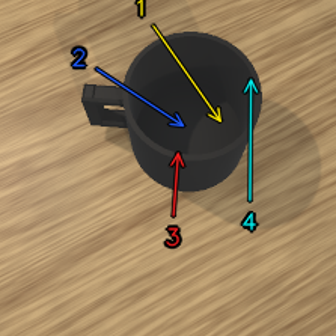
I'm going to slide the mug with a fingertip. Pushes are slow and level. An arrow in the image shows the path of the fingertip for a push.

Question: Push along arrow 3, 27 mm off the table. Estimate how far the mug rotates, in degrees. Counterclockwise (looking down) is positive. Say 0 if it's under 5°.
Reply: 0

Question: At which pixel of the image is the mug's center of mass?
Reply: (180, 118)
